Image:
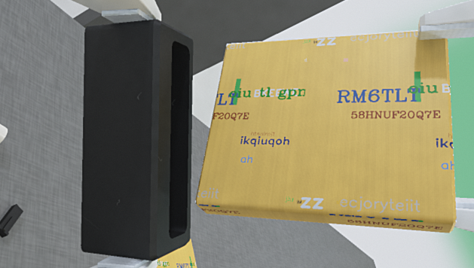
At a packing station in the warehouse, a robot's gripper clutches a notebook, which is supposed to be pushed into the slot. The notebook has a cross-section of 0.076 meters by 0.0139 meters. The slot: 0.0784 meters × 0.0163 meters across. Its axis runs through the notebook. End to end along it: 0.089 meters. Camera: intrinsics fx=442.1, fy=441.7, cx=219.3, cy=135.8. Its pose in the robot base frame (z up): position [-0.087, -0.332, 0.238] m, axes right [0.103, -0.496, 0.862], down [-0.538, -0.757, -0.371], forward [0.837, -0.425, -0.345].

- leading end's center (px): (216, 124)
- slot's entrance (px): (179, 139)
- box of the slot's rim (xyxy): [168, 39, 189, 240]
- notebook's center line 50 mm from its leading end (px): (336, 124)
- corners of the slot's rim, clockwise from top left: (171, 39), (189, 47), (187, 232), (168, 240)
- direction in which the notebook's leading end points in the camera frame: [-0.93, -0.01, 0.37]

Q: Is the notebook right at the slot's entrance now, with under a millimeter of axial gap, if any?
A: no
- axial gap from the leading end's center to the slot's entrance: 10.3 mm
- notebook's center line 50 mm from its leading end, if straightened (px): (336, 124)
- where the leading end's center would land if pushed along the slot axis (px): (194, 124)

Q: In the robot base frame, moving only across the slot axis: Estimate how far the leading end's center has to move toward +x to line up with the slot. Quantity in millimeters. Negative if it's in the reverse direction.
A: -15.3

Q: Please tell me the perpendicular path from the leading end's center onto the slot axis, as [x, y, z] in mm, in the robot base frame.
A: [-15.3, 3.3, -2.5]

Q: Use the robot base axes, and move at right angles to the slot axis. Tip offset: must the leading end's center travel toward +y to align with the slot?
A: yes

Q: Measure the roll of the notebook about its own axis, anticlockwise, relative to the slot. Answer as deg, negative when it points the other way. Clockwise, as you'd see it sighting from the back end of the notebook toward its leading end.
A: -25

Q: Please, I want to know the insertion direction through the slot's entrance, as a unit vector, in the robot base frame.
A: [0.22, 0.31, -0.92]

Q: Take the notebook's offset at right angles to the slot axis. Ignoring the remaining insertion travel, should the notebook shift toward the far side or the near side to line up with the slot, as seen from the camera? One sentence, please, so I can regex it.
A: It should shift toward the near side.

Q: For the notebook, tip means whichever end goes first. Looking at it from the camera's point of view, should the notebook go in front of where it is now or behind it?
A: front

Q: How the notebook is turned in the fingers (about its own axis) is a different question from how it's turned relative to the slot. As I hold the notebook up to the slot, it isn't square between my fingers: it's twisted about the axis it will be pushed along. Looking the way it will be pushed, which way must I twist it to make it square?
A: Counterclockwise

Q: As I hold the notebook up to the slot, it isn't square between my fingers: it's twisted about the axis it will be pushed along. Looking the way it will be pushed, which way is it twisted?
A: Clockwise

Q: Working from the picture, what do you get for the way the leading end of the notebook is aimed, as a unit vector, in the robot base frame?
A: [0.22, 0.31, -0.92]

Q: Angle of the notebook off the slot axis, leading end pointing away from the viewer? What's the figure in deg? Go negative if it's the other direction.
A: 0
